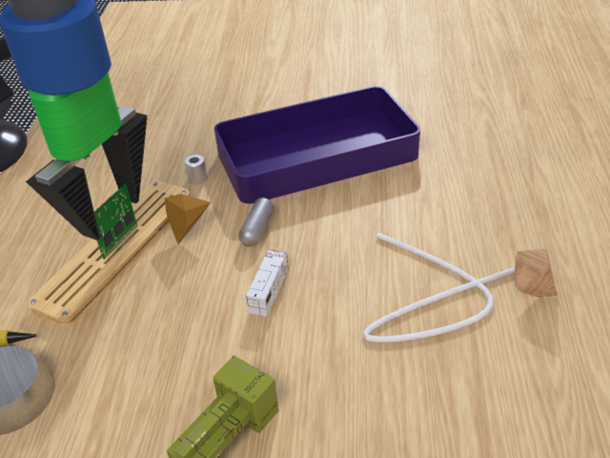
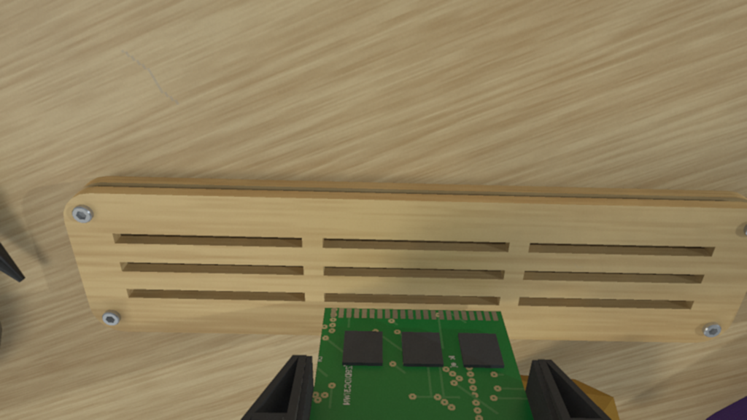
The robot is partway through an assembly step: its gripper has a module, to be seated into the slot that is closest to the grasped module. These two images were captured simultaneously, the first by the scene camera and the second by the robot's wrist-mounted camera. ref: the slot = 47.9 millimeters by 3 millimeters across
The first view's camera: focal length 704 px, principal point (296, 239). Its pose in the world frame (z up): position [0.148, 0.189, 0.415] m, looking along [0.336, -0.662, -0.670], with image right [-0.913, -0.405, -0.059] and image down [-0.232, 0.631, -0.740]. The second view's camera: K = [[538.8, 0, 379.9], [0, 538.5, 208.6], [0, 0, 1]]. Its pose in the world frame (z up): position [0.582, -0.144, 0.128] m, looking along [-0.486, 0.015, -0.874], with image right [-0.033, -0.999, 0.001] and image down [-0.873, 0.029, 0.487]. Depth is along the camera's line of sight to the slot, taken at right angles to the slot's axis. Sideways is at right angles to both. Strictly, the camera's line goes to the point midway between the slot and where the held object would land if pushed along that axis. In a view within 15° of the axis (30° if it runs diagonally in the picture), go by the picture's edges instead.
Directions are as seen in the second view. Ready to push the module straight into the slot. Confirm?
Yes. It's lined up and straight, so slide it straight in.
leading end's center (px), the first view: (120, 242)
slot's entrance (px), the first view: (121, 246)
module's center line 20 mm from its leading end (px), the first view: (115, 224)
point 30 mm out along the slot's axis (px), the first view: (113, 219)
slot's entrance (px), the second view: (412, 299)
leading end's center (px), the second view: (412, 311)
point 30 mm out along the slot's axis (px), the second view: (419, 384)
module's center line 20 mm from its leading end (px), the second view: (417, 367)
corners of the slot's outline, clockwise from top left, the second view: (323, 293), (500, 296), (499, 305), (324, 301)
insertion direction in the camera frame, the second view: [0.00, -0.49, 0.87]
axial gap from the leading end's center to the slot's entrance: 4.7 mm
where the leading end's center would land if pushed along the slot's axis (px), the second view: (411, 300)
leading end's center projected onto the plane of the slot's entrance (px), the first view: (122, 246)
